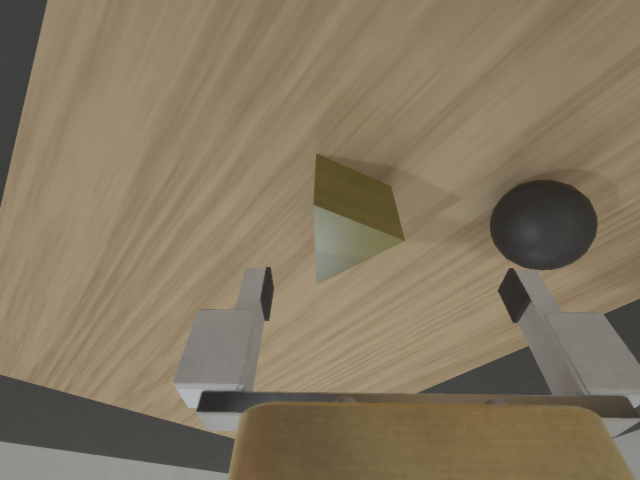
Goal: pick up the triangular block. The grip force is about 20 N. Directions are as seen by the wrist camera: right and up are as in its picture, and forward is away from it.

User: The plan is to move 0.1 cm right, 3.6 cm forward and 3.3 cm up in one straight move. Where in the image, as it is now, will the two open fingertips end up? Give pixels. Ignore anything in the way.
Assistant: (285, 199) and (462, 199)

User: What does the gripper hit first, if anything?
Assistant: The ball

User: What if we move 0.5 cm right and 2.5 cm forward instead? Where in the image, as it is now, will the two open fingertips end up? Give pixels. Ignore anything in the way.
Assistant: (290, 271) and (482, 272)

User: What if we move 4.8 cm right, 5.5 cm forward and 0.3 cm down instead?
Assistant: (379, 271) and (538, 272)
